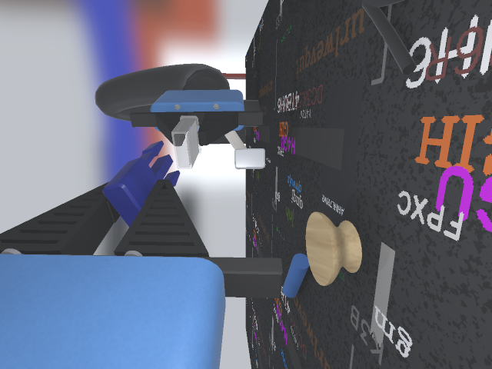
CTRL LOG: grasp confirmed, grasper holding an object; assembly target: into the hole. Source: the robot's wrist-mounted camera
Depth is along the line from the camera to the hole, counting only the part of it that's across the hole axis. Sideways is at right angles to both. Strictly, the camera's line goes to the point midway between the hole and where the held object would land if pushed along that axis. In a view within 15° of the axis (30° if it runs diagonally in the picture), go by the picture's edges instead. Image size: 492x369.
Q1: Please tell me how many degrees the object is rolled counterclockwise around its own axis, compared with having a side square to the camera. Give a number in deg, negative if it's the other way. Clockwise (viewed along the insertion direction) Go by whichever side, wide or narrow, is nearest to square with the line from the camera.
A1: -34
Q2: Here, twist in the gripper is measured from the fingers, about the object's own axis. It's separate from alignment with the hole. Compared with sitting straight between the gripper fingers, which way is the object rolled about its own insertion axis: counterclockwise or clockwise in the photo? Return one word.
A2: counterclockwise
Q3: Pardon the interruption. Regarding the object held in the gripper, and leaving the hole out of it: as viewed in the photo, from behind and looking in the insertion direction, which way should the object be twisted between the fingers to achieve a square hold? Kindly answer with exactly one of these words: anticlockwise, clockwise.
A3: clockwise
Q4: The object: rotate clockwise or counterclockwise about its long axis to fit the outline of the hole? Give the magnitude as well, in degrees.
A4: Clockwise, 19°
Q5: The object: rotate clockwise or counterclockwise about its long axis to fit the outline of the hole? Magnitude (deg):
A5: Clockwise, 19°
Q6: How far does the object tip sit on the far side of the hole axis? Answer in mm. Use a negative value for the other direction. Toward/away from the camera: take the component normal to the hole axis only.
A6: -5.0
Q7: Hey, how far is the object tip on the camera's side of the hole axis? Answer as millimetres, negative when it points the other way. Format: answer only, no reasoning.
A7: 5.0
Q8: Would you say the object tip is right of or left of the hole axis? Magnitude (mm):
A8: Left, 5.6 mm
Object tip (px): (165, 159)
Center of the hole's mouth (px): (182, 151)
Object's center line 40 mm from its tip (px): (139, 200)
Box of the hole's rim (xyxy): [173, 133, 190, 167]
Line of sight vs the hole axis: 29°
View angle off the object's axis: 32°
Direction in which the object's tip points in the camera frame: [0.03, -0.53, 0.85]
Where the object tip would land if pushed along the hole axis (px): (178, 140)
